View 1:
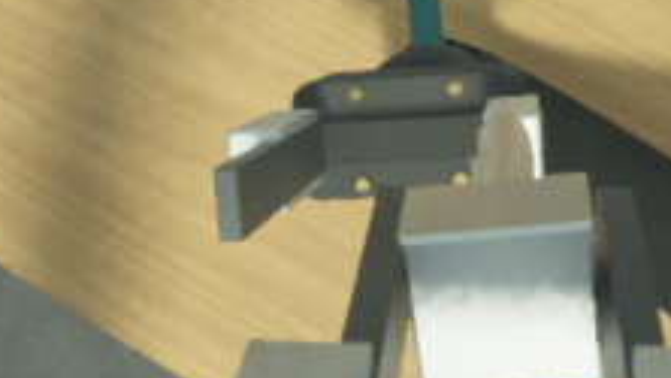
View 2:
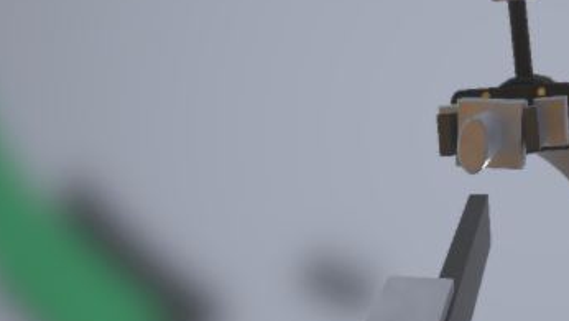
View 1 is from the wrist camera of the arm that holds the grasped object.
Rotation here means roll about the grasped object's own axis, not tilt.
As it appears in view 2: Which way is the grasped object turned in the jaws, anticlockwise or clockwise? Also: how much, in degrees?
Clockwise, 6 deg
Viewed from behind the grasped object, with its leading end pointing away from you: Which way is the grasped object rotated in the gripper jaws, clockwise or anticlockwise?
Anticlockwise
